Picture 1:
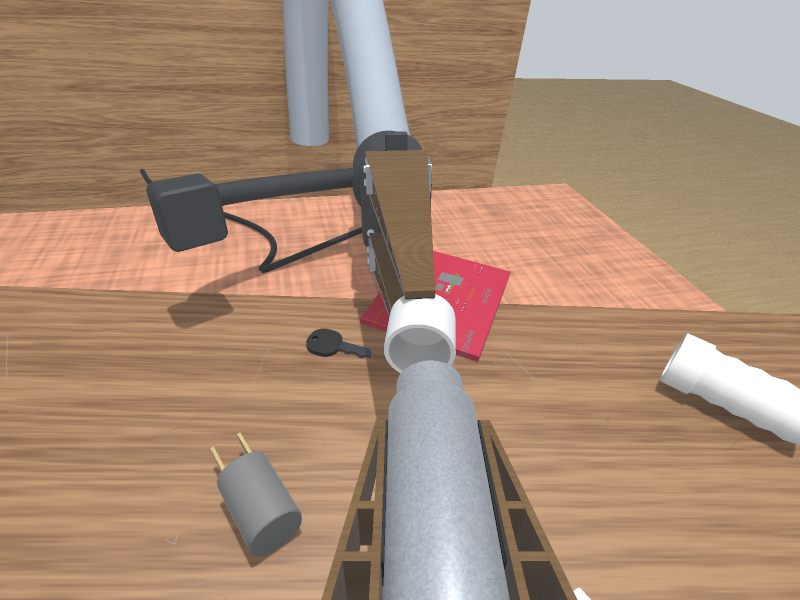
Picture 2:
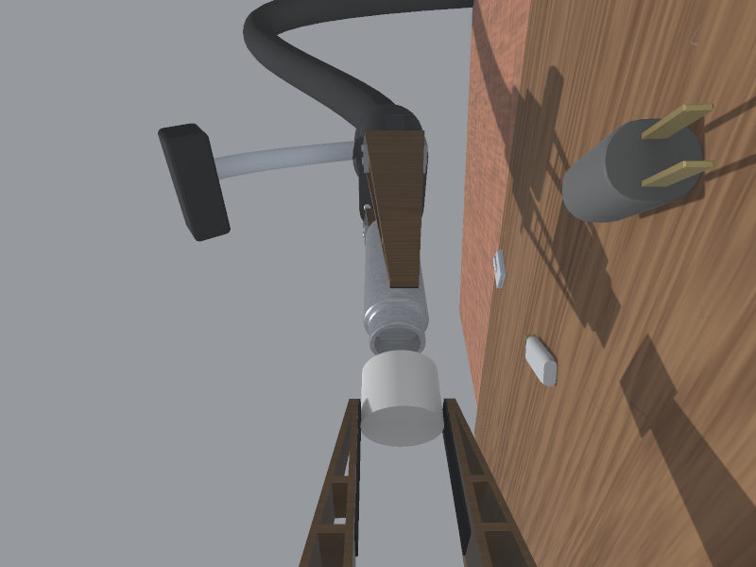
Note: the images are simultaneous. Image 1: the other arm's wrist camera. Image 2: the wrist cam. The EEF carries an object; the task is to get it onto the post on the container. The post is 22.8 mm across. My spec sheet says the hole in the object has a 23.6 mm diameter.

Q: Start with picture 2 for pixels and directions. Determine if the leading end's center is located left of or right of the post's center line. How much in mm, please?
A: right, 0.2 mm
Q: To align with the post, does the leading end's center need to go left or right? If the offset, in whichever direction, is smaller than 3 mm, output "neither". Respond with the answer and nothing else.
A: neither
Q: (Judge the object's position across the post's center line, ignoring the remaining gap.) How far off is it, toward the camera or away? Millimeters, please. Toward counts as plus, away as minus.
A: +2.8 mm
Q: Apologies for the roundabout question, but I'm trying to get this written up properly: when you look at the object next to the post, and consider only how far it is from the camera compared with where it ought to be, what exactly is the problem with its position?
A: It's too close to the camera
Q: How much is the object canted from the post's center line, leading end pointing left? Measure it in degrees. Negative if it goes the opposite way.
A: -1
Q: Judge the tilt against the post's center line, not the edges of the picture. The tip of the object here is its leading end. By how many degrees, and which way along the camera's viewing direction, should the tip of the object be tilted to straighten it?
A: 5° away from the camera
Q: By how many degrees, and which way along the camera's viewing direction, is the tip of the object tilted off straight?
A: 5° toward the camera
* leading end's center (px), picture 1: (419, 352)
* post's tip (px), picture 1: (429, 384)
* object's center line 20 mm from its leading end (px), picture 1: (422, 321)
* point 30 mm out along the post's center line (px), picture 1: (425, 331)
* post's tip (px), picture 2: (397, 344)
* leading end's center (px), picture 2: (399, 372)
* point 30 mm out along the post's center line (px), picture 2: (401, 407)
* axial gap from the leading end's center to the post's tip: 16.9 mm
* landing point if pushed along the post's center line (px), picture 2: (397, 339)
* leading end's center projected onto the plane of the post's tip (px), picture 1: (421, 384)
